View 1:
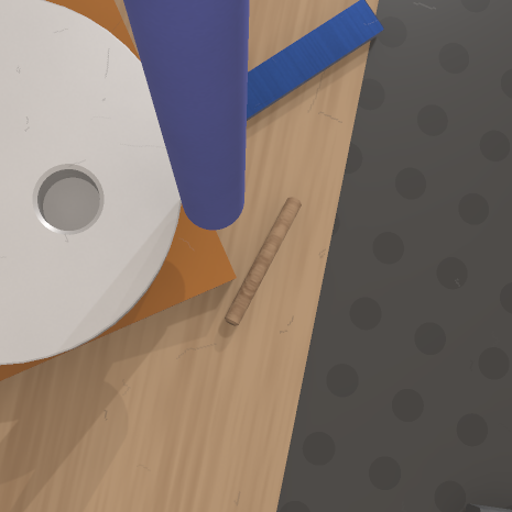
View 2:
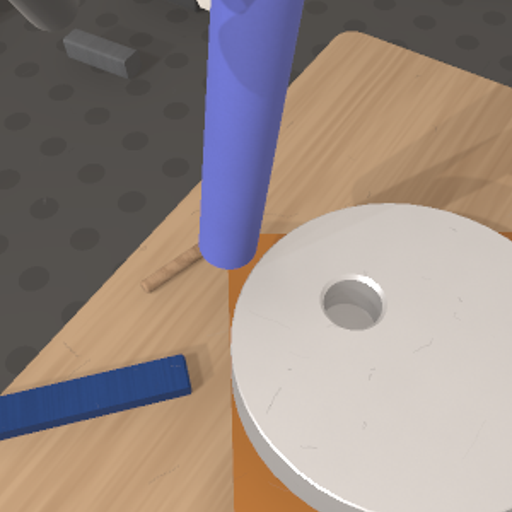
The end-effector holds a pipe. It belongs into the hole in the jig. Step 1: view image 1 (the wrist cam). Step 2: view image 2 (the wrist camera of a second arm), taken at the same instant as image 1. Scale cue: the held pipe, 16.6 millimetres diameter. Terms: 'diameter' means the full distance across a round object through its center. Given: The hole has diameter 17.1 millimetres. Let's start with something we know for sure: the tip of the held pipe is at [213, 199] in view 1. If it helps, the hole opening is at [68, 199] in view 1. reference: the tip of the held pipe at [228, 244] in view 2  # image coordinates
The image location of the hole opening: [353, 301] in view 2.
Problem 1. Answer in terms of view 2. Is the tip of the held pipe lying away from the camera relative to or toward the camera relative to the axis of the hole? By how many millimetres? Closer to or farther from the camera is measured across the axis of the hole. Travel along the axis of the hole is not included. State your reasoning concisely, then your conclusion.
Leading end at [228, 244], hole at [353, 301]
Gap along the axis ≈ 6.2 mm
Pushed straight in, it lands at [228, 257]
Its miss has a component of 29.9 px away from the camera
Scale that way ≈ 2.79 px/mm
Offset = 29.9 / 2.79 = 10.7 mm
Answer: 10.7 mm away

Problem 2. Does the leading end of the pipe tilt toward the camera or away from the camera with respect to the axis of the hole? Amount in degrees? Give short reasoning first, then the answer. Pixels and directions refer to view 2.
Leading end at [228, 244]
50 mm back along its center line: [242, 127]
If it were straight, that would be at [226, 106]
The difference has a component of 16.9 px toward the camera
At about 3.06 px/mm, that's 16.9 / 3.06 = 5.5 mm
Its rear end leans asin(5.5 / 50) = 6° that way, so its leading end points away from the camera
Answer: 6° away

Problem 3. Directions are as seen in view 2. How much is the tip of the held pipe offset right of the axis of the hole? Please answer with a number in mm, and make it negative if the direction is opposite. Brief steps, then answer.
Leading end at [228, 244], hole at [353, 301]
Gap along the axis ≈ 6.2 mm
Pushed straight in, it lands at [228, 257]
Its miss has a component of 129.4 px left
Scale that way ≈ 3.45 px/mm
Offset = 129.4 / 3.45 = 37.5 mm
Answer: -37.5

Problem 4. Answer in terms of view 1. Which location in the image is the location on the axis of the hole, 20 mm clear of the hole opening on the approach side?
[60, 186]

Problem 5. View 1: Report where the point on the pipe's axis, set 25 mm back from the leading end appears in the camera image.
[210, 174]

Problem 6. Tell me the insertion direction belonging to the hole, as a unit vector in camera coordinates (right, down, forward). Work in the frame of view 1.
[-0.03, 0.04, 1.00]

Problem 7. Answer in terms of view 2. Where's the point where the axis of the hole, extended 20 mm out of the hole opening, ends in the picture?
[364, 259]

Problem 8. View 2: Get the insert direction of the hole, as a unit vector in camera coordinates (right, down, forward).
[-0.08, 0.55, 0.83]

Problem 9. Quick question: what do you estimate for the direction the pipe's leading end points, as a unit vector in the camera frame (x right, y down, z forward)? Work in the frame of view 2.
[-0.16, 0.44, 0.88]

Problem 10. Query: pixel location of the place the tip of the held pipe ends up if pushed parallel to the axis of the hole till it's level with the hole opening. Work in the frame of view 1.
[211, 203]
